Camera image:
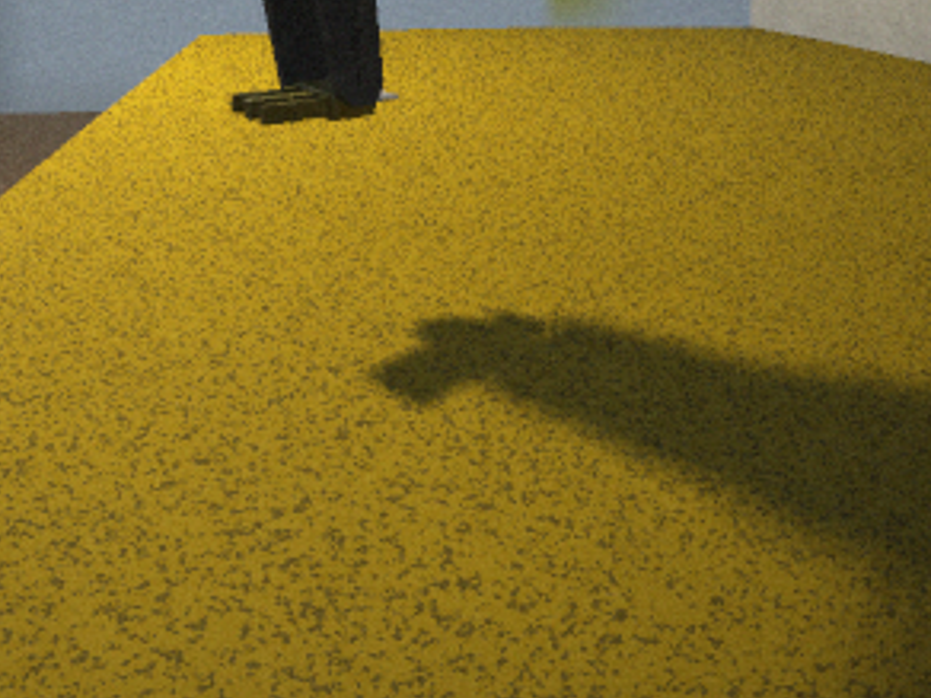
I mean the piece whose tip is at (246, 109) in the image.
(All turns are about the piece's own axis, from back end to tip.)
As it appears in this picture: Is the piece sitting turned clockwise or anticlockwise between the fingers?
clockwise
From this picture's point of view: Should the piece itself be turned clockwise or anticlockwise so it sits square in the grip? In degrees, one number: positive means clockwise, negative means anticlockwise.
-19
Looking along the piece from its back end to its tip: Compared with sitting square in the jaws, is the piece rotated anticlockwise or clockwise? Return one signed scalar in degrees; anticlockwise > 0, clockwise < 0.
19
